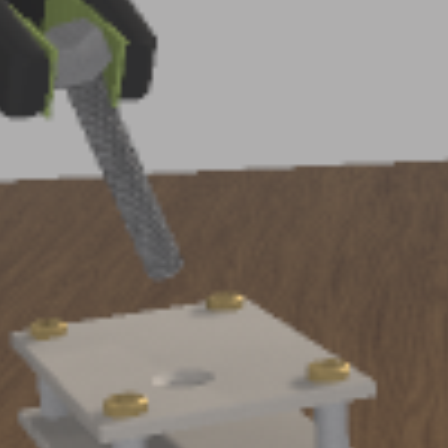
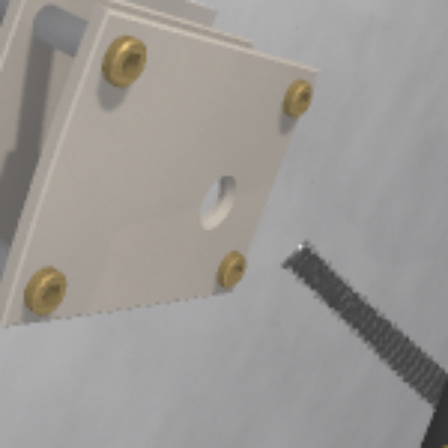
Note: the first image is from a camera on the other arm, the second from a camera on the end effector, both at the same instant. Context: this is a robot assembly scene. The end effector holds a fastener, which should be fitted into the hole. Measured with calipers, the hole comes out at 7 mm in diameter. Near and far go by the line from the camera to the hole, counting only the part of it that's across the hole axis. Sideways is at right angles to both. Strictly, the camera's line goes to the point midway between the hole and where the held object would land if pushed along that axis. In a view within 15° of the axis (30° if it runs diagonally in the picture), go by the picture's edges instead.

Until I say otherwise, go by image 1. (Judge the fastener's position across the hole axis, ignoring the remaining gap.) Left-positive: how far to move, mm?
-1.4 mm
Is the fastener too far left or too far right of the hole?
left
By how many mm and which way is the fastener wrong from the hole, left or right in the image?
1.4 mm left
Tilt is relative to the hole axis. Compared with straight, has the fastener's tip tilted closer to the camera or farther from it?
Farther from the camera.
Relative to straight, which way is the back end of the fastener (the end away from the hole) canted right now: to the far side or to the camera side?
Camera side
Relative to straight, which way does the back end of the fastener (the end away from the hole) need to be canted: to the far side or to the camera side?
Far side
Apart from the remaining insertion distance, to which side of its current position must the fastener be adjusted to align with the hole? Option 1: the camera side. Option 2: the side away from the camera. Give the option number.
1
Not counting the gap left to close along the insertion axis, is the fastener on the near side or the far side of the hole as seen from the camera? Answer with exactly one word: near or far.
far
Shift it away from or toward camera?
Toward
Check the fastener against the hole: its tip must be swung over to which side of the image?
Left
